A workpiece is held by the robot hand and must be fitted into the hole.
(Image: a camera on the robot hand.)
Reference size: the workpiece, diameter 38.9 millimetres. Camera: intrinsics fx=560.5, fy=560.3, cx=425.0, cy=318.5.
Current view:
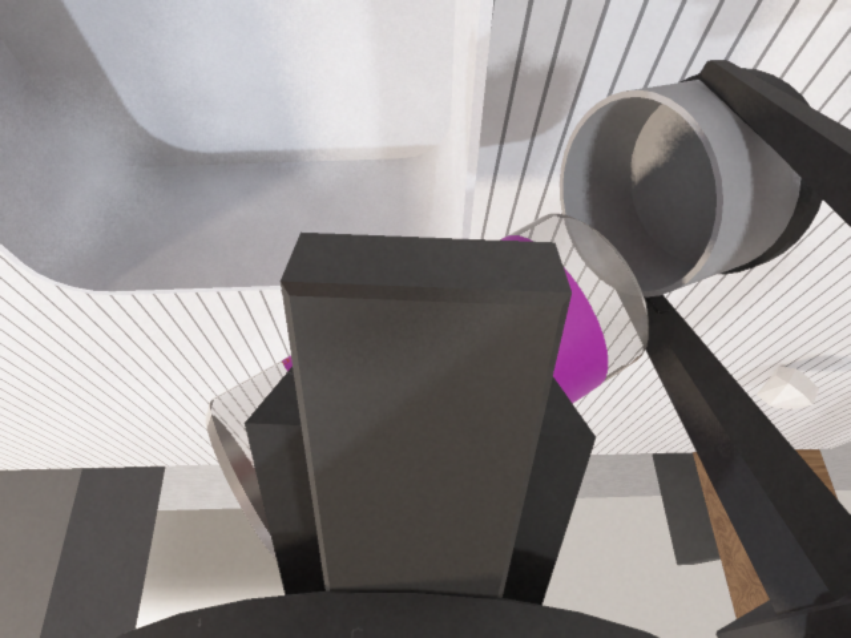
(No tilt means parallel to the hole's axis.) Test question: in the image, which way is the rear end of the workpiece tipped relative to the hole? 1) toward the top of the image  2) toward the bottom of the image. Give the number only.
2
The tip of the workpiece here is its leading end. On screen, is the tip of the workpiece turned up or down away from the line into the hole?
up
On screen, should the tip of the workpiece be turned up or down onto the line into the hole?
down
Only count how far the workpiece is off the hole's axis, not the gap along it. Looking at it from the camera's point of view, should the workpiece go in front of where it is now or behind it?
front
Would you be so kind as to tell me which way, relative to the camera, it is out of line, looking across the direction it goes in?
Away from the camera
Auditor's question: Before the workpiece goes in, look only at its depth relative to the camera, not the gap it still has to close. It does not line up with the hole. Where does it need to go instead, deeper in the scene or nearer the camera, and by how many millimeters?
Nearer the camera, 11.6 mm
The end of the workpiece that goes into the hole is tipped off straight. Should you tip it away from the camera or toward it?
away
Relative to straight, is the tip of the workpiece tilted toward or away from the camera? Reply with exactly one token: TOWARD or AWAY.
TOWARD
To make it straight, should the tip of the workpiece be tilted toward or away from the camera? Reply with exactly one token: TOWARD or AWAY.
AWAY
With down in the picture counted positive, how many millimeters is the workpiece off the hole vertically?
16.2 mm
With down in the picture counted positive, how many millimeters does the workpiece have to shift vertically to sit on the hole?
-16.2 mm
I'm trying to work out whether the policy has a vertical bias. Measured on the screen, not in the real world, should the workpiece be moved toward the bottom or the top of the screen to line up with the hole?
Top
